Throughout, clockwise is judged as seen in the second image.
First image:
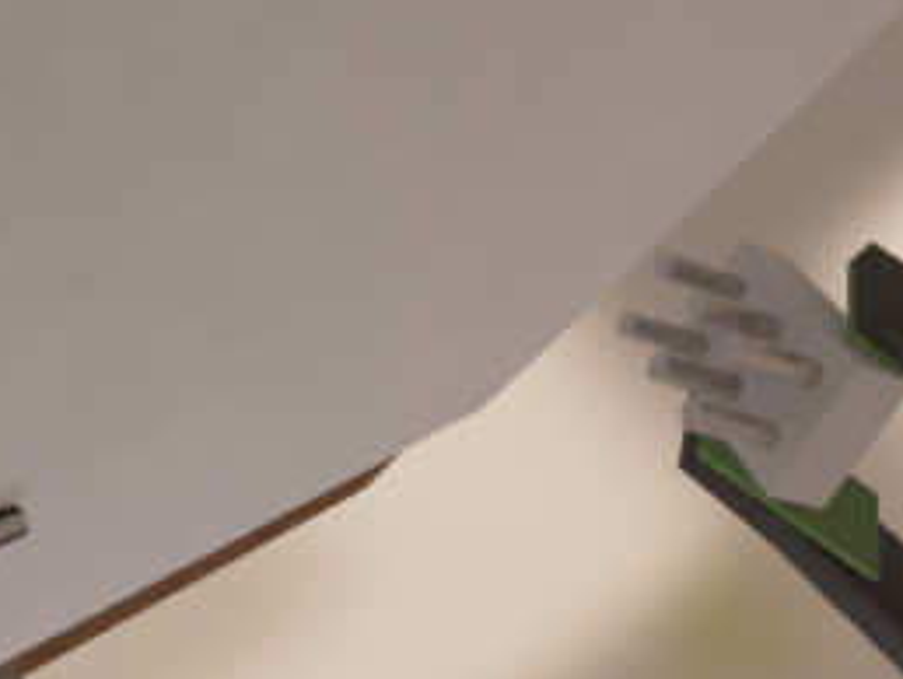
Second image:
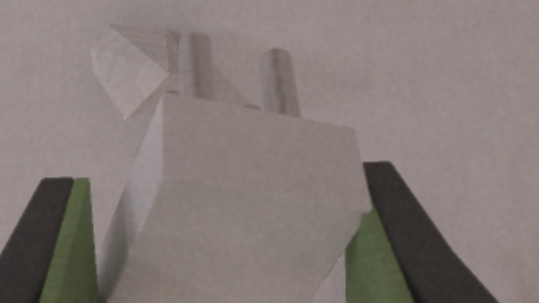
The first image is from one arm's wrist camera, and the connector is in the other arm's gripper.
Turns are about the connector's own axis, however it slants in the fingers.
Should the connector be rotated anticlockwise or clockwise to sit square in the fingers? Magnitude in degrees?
anticlockwise, 19°
